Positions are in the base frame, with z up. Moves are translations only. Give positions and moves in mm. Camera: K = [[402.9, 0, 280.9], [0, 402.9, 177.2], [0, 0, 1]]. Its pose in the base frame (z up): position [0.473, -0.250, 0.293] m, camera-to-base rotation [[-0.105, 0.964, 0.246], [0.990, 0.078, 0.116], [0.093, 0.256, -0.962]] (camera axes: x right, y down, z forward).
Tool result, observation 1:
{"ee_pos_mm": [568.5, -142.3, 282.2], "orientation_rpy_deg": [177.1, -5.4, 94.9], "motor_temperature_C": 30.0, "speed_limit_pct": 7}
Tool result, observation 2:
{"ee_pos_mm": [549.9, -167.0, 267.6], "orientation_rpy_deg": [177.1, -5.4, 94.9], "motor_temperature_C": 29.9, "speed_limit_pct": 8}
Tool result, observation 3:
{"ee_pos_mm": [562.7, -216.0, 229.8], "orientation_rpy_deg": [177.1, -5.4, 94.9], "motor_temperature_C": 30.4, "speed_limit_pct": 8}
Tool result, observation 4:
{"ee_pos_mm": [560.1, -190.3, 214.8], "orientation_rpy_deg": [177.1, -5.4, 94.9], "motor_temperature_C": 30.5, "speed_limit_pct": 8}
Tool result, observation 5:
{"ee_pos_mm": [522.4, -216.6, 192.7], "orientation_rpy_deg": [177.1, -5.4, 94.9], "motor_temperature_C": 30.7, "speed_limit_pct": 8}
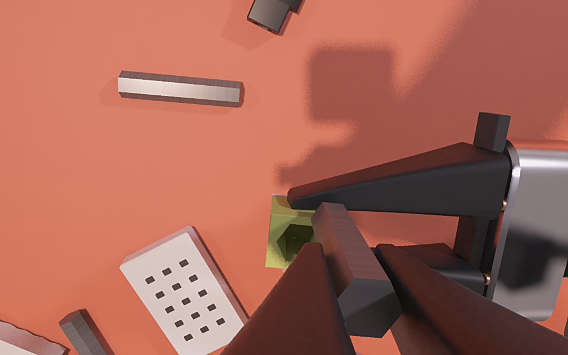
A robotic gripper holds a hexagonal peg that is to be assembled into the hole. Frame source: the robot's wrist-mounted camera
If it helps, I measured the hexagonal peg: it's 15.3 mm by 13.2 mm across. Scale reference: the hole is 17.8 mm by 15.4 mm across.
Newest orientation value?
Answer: [177.1, -5.4, 94.9]
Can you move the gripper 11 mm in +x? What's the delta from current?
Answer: [11.0, 0.0, 0.0]
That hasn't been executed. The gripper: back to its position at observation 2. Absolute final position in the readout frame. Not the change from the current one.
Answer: [549.9, -167.0, 267.6]
